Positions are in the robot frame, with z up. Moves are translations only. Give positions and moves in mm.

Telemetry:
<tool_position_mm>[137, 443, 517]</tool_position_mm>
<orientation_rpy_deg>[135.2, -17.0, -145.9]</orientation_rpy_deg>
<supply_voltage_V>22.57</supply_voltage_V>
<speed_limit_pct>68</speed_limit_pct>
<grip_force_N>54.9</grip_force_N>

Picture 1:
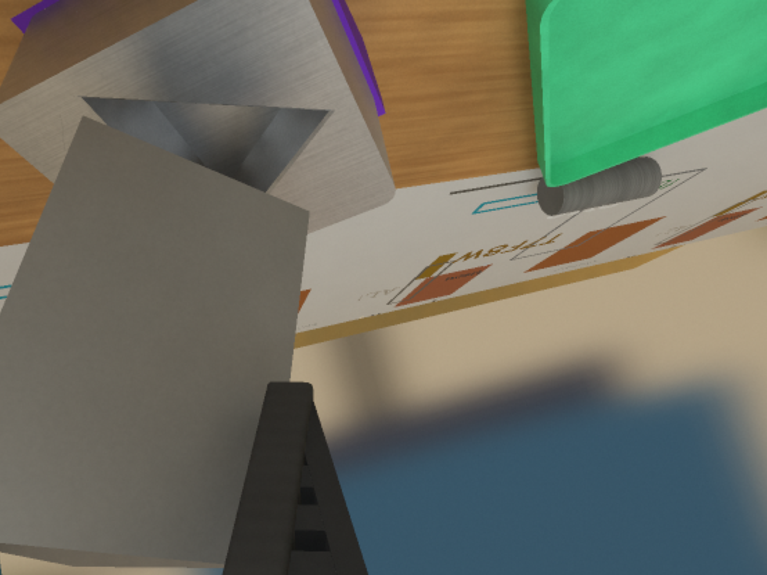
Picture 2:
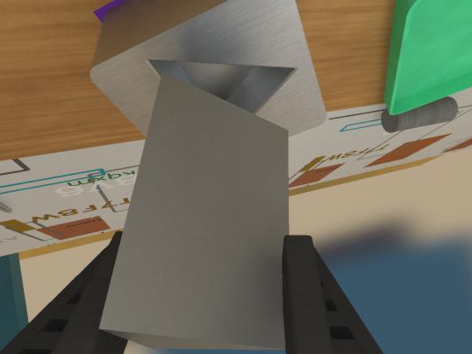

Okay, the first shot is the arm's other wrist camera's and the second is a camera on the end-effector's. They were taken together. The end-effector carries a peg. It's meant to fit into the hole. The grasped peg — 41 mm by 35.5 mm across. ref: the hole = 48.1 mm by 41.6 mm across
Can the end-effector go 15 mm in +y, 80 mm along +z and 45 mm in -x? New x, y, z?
[92, 458, 597]
